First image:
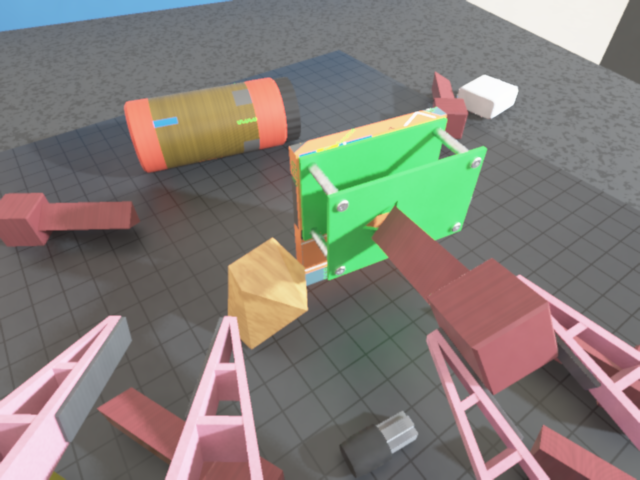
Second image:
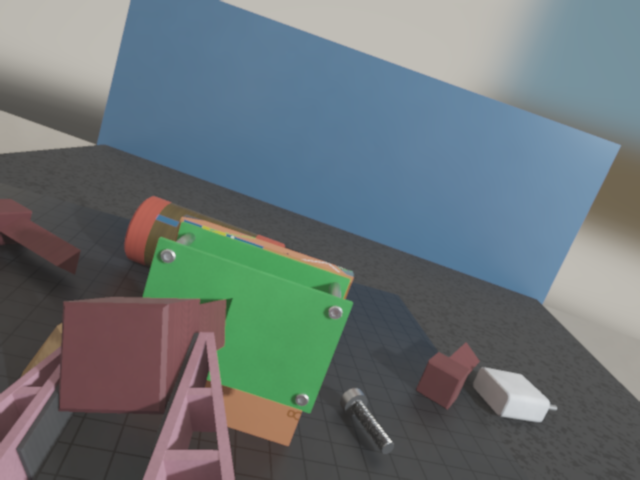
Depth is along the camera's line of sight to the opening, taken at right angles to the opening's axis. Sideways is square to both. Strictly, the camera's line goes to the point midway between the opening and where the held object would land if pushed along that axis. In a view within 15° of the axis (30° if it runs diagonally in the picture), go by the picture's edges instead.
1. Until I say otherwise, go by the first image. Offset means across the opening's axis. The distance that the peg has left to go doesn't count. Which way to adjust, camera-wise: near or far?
Near.
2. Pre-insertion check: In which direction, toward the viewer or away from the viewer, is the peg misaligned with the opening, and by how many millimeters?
Away from the viewer, 1.4 mm
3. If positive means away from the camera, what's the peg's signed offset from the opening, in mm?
+1.4 mm
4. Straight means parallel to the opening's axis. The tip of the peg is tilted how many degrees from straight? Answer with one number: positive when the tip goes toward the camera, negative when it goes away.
-17.9°
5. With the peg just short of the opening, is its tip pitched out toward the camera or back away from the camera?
Back away from the camera
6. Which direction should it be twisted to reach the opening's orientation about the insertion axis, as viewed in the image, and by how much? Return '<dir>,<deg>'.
clockwise,19.0
